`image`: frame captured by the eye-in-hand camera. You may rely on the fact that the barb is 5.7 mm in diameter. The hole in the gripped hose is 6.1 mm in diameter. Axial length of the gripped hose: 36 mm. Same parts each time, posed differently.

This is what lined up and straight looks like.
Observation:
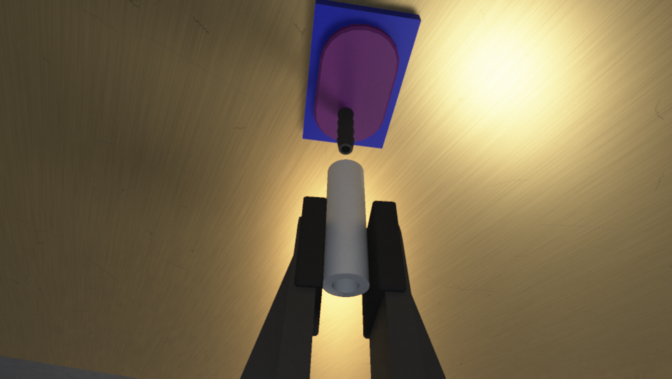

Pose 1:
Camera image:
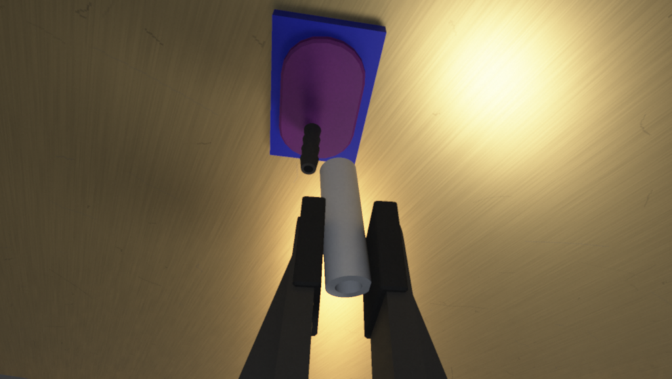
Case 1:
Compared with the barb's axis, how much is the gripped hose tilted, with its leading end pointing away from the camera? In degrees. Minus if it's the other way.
-3
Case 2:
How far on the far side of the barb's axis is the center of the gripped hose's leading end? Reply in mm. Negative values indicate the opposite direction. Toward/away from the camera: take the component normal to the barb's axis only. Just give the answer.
-0.9
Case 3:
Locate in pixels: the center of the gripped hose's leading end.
(337, 170)
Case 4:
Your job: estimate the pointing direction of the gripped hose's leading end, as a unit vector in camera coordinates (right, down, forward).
[-0.06, -0.75, 0.66]
